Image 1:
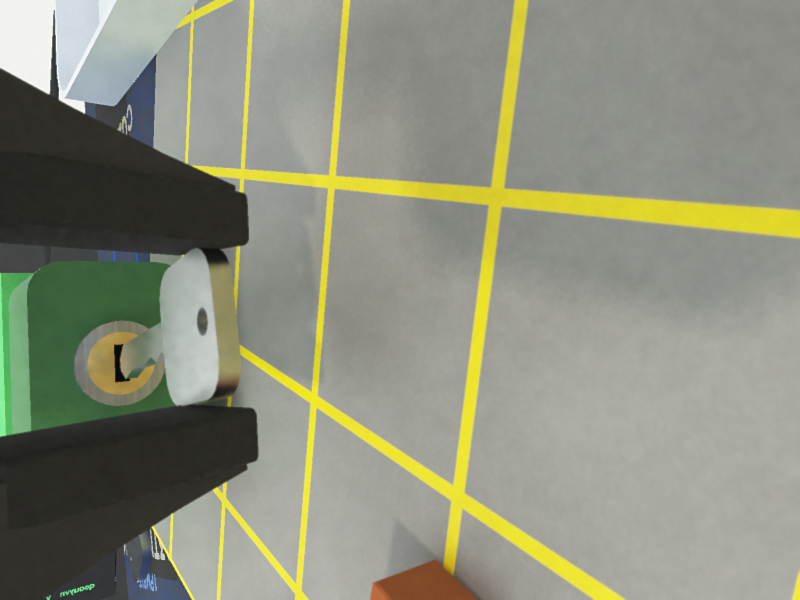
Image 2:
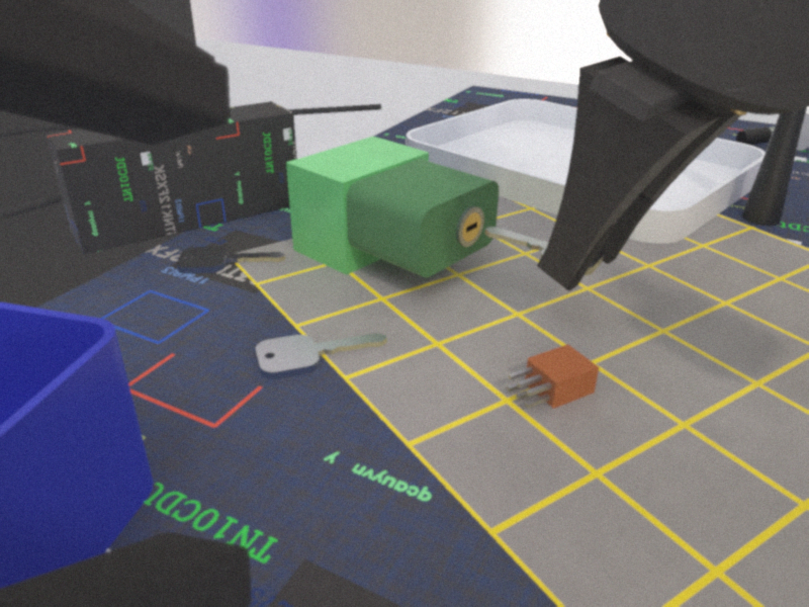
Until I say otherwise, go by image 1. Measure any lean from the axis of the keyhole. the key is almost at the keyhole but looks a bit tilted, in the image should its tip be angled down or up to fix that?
its tip should be angled up.
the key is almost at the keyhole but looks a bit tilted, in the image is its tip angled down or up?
its tip is angled down.
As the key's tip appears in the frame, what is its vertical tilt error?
Tip tilted down
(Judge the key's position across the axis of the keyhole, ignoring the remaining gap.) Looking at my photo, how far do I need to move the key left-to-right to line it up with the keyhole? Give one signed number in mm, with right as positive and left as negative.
+0.9 mm
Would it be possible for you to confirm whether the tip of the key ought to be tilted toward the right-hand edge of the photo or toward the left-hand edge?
It ought to be tilted toward the right-hand edge.
